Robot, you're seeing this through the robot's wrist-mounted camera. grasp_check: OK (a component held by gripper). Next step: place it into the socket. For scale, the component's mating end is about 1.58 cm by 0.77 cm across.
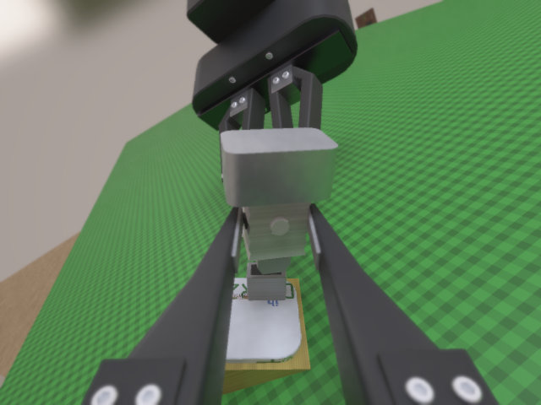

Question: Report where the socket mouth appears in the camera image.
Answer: (266, 269)
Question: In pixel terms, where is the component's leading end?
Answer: (272, 269)
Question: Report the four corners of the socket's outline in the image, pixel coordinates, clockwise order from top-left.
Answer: (251, 264), (281, 263), (282, 274), (250, 275)
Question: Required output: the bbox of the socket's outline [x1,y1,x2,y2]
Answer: [250, 263, 282, 275]
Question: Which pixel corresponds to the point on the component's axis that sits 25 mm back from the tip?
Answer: (273, 227)
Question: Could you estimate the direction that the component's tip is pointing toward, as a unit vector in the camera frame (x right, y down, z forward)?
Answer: [-0.01, 0.87, 0.49]
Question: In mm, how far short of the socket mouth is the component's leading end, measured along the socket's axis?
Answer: 6.2 mm
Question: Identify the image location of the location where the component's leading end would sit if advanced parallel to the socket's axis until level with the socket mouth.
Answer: (272, 279)
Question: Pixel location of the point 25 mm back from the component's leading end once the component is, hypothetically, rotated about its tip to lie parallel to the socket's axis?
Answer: (271, 227)
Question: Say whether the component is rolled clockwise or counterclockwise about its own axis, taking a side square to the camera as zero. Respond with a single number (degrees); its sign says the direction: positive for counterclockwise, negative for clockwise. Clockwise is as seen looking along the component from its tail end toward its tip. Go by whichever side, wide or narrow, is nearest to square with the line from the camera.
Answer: +13
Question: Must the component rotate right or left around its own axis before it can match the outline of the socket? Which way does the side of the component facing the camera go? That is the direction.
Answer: left
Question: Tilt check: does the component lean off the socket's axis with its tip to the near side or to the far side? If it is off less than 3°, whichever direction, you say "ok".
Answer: ok
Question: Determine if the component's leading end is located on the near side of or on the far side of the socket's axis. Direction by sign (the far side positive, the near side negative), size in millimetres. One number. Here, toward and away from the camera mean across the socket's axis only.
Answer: -7.0
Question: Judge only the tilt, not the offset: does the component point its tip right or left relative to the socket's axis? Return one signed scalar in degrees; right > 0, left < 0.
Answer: -2
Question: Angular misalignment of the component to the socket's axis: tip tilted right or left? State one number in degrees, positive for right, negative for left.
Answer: -2
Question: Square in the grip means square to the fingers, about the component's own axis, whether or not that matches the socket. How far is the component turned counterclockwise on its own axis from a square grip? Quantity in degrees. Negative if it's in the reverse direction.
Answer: +11
